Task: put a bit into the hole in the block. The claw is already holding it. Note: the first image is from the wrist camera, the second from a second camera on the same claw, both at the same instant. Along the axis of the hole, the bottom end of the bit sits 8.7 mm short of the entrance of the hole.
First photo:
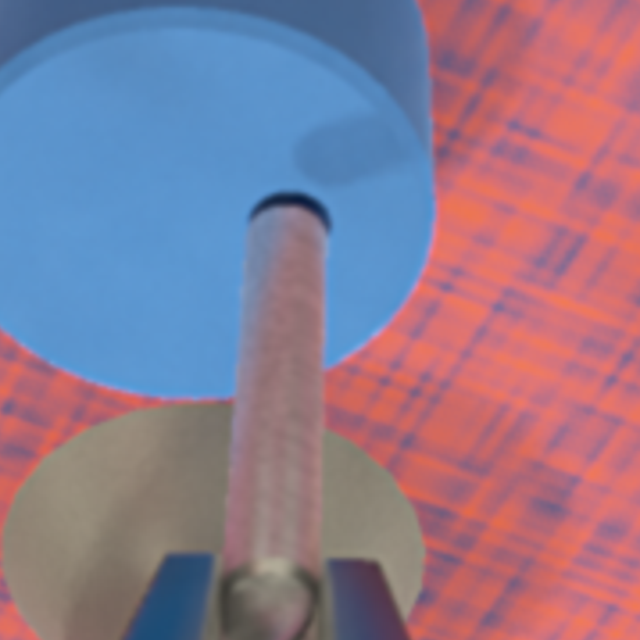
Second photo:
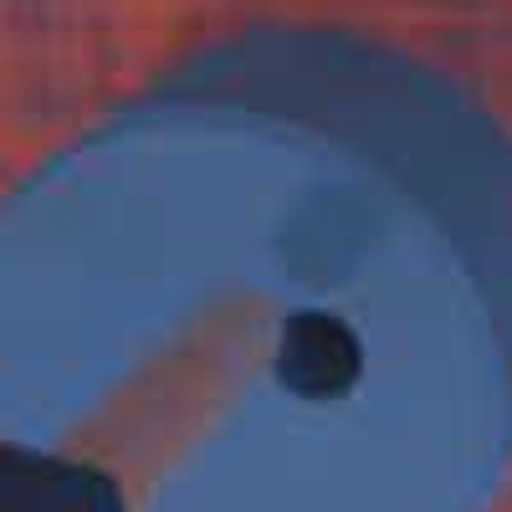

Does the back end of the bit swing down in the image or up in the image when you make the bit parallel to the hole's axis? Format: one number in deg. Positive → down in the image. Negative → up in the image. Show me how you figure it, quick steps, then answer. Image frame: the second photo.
Leading end at [240, 324]
20 mm back along its center line: [141, 430]
If it were straight, that would be at [141, 430]
The difference has a component of 0.0 px up in the image
At about 13.43 px/mm, that's 0.0 / 13.43 = 0.0 mm
Its back end leans asin(0.0 / 20) = 0° that way
Answer: 0
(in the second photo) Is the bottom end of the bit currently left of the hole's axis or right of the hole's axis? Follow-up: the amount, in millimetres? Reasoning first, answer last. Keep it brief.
Leading end at [240, 324], hole at [314, 355]
Gap along the axis ≈ 8.7 mm
Pushed straight in, it lands at [278, 283]
Its miss has a component of 41.2 px left
Scale that way ≈ 12.55 px/mm
Offset = 41.2 / 12.55 = 3.3 mm
Answer: 3.3 mm left
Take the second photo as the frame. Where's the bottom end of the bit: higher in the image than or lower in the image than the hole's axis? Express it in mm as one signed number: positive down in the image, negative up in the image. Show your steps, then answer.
Leading end at [240, 324], hole at [314, 355]
Gap along the axis ≈ 8.7 mm
Pushed straight in, it lands at [278, 283]
Its miss has a component of 65.3 px up in the image
Scale that way ≈ 12.01 px/mm
Offset = 65.3 / 12.01 = 5.4 mm
Answer: -5.4
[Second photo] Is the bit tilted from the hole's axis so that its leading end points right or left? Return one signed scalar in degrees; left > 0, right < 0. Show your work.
Leading end at [240, 324]
20 mm back along its center line: [141, 430]
If it were straight, that would be at [141, 430]
The difference has a component of 0.0 px right
At about 14.1 px/mm, that's 0.0 / 14.1 = 0.0 mm
Its back end leans asin(0.0 / 20) = 0° that way
Answer: 0
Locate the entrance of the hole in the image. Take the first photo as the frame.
[289, 224]
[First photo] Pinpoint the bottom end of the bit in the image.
[286, 233]
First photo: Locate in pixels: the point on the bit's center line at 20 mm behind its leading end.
[278, 401]
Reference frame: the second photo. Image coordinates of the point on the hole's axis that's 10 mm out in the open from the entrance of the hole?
[273, 405]
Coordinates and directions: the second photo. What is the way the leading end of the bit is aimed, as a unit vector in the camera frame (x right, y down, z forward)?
[0.42, -0.44, 0.80]
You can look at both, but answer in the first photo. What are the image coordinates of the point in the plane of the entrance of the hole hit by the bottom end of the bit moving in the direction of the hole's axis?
[289, 169]
